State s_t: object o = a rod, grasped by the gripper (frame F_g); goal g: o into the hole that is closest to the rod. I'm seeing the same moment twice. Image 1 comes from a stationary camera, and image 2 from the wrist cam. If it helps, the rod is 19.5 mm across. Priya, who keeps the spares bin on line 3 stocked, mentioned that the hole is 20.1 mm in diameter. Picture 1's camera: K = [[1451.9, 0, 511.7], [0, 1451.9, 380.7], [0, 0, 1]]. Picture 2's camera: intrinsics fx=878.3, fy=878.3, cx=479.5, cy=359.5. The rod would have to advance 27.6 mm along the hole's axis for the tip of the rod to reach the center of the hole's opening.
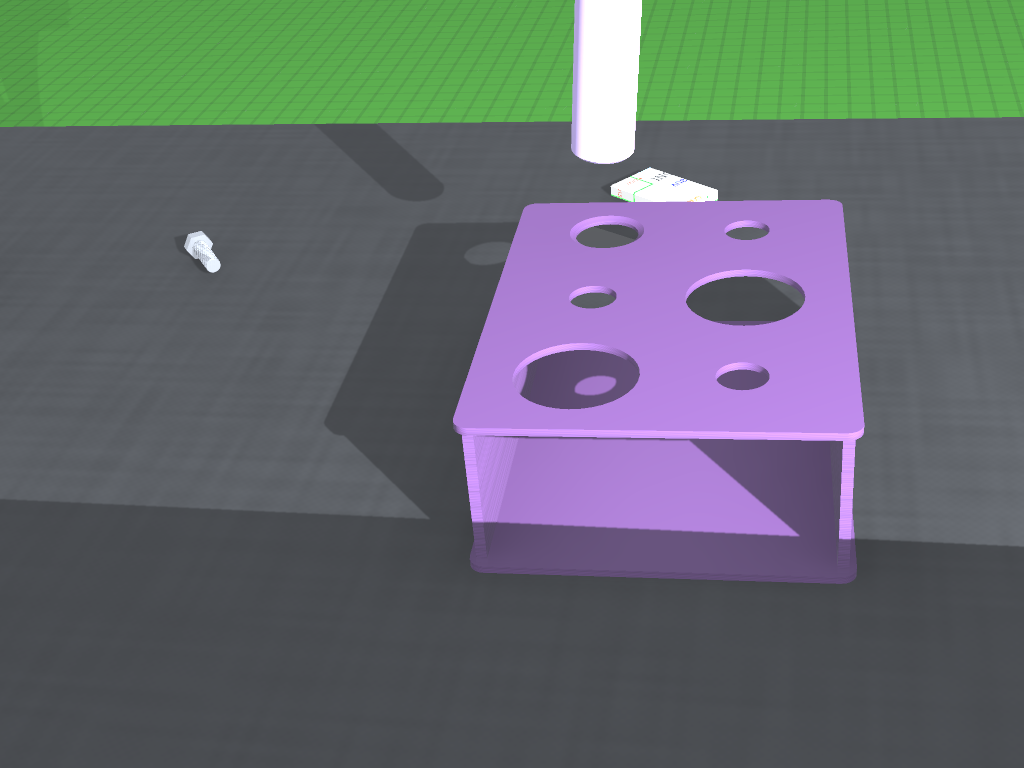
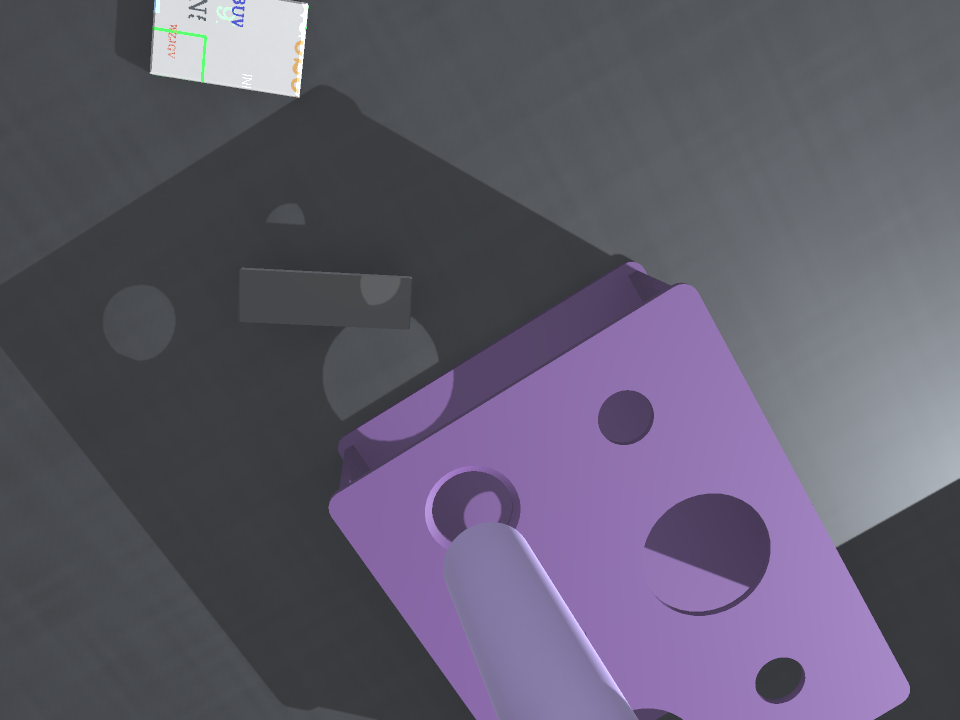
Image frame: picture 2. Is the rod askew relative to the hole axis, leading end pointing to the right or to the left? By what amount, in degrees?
left, 6°
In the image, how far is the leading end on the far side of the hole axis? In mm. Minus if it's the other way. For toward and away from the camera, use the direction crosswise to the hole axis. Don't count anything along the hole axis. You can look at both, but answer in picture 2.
+0.3
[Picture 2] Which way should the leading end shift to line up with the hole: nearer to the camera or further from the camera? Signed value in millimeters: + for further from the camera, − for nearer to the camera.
-0.3
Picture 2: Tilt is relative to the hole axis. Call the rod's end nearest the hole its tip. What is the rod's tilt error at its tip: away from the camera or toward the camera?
The tip is off by 2° toward the camera.
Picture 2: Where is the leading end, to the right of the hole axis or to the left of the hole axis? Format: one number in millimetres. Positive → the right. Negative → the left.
+0.1
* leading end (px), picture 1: x=602, y=150
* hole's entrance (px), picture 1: x=606, y=231
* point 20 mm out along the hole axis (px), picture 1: x=603, y=173
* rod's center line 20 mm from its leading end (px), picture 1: x=604, y=90
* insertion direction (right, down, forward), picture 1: [0.08, 0.85, 0.52]
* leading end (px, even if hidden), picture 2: x=486, y=562
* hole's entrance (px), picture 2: x=472, y=511
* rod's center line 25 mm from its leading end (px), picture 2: x=516, y=621
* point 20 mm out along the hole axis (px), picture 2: x=481, y=546
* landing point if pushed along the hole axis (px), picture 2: x=473, y=512
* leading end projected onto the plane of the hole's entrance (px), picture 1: x=606, y=231
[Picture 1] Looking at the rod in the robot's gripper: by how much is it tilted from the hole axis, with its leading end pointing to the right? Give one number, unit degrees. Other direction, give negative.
-5
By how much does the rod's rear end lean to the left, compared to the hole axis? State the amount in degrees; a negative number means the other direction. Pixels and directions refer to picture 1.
-5
